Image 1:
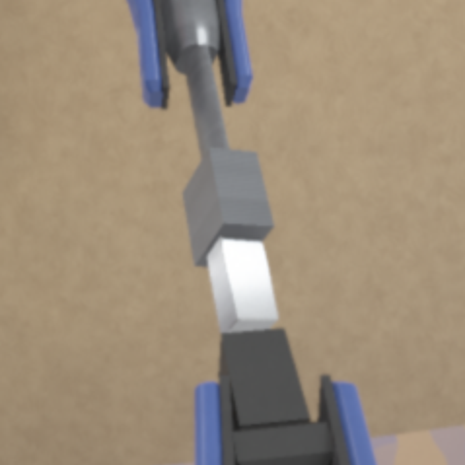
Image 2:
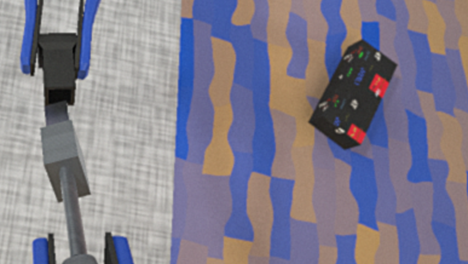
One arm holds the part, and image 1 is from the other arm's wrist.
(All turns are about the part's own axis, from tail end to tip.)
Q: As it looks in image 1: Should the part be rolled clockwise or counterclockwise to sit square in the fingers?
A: Counterclockwise
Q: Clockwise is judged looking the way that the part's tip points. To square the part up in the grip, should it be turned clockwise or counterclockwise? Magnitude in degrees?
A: Clockwise, 16°
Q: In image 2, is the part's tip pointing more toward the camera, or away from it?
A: Away
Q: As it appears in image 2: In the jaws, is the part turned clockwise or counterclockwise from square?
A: Counterclockwise
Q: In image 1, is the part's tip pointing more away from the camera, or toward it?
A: Toward
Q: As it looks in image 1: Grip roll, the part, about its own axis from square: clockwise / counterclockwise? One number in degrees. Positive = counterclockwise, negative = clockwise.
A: -16
